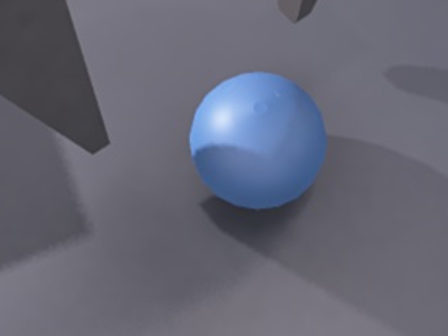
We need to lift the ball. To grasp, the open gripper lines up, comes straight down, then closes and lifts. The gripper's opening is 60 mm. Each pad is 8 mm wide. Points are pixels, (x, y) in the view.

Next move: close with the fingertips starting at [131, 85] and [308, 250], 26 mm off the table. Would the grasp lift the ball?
No
